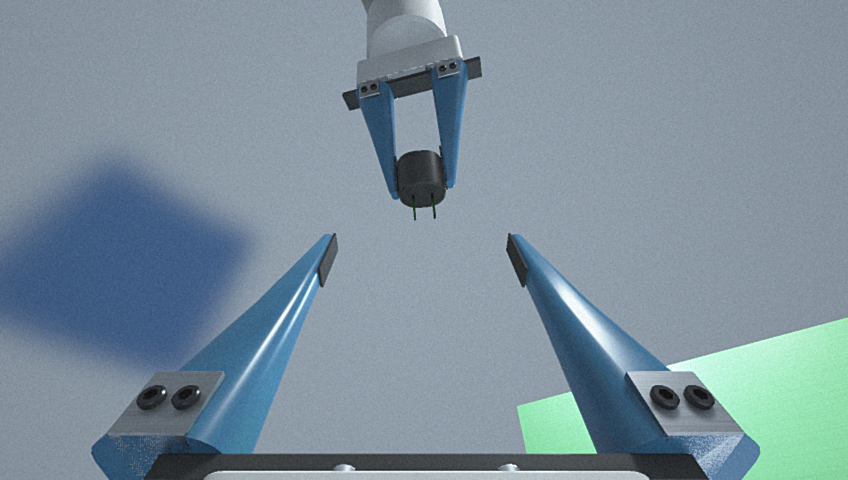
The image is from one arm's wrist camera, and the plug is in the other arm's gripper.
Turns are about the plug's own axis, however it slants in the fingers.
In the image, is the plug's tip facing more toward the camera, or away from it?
Toward
